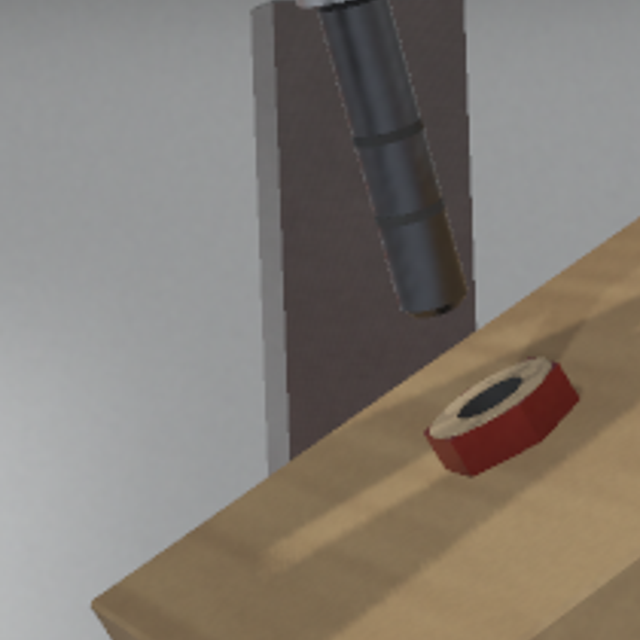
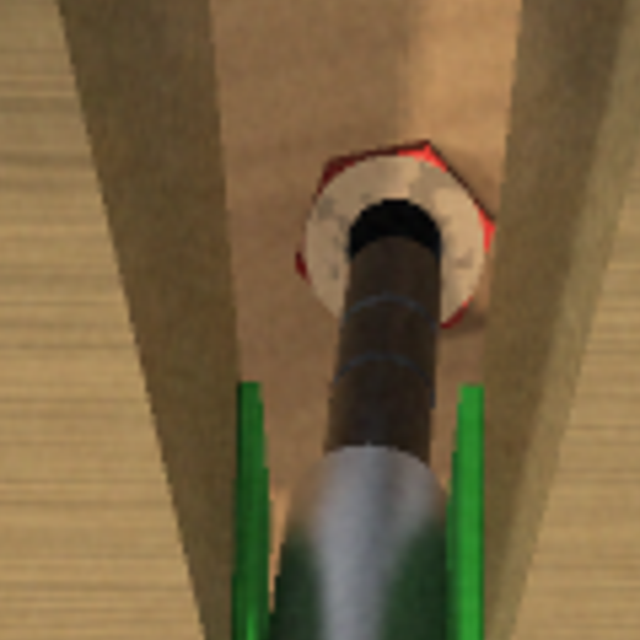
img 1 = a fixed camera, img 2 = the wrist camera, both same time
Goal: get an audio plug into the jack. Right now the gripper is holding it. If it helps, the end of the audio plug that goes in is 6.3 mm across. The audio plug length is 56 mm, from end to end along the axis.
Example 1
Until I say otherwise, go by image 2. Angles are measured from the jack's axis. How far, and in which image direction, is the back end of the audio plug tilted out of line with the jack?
3° to the left
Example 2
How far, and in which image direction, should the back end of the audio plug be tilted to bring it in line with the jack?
3° to the right
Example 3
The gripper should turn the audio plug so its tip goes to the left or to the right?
So the tip goes to the left.
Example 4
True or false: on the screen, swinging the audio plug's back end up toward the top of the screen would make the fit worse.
False
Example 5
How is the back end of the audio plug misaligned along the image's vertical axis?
Tilted down
